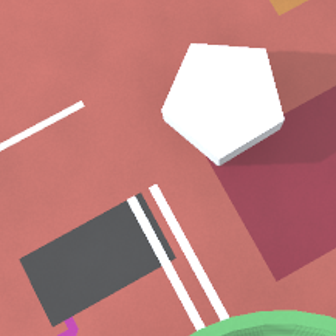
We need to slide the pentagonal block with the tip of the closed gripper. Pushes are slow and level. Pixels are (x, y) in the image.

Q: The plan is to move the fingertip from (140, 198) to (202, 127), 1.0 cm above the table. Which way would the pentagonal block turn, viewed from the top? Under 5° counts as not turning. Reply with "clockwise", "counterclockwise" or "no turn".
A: no turn
